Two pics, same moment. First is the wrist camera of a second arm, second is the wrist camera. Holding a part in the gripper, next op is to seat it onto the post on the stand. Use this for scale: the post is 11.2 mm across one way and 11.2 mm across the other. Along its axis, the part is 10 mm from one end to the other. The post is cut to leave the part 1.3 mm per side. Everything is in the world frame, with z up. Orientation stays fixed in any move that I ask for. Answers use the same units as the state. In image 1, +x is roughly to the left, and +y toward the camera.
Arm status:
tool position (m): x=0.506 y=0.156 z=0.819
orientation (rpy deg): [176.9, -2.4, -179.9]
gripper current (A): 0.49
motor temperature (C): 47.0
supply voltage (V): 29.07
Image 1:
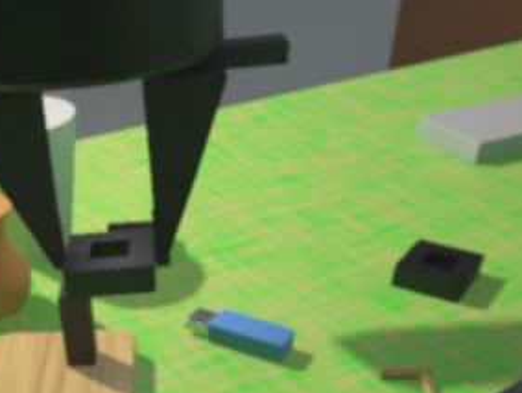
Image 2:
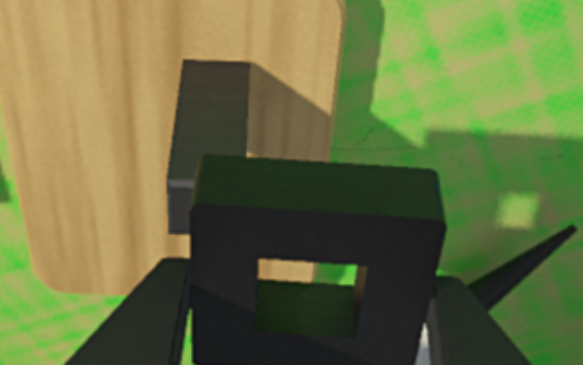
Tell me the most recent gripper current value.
0.49 A

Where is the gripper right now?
x=0.506 y=0.156 z=0.819
